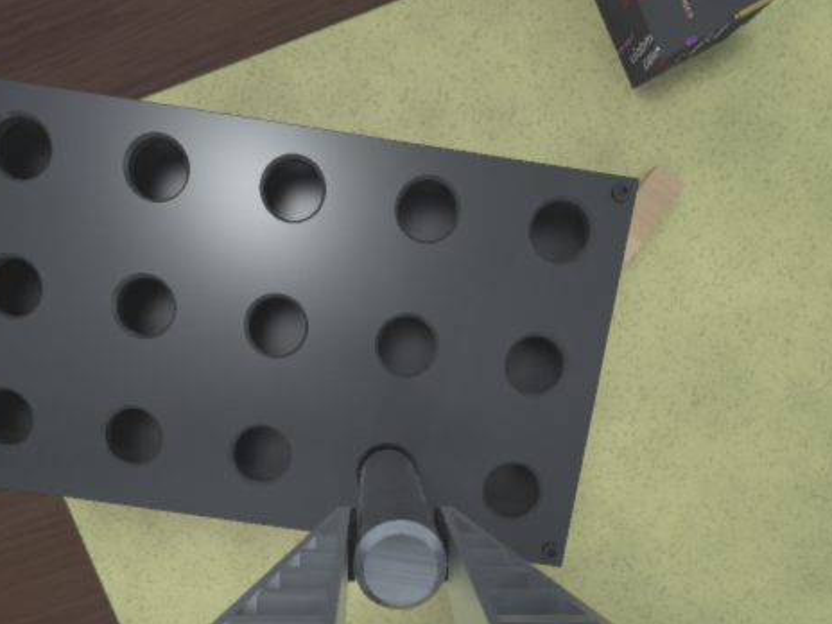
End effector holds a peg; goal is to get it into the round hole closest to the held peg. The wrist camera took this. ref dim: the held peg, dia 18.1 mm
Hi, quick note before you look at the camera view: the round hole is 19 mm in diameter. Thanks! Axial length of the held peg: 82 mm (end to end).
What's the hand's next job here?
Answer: It's lined up and straight, so guide it straight in.

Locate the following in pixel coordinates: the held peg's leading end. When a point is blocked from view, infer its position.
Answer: (387, 474)

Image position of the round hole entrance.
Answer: (387, 473)

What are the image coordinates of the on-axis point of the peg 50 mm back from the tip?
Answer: (393, 518)

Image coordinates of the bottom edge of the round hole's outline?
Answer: (387, 500)

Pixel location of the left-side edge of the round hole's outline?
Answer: (359, 473)

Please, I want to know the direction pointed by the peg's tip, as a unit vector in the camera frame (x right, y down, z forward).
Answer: [0.00, -0.13, 0.99]

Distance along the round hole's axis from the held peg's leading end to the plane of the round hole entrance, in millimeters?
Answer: Unclear when looking along the axis: about 0 to 15 mm. A side view would settle it.

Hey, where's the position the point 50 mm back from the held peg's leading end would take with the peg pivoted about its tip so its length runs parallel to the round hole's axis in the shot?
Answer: (393, 519)

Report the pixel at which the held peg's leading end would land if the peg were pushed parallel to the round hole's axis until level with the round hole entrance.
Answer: (387, 473)

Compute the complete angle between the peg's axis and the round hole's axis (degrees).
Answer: 0 degrees
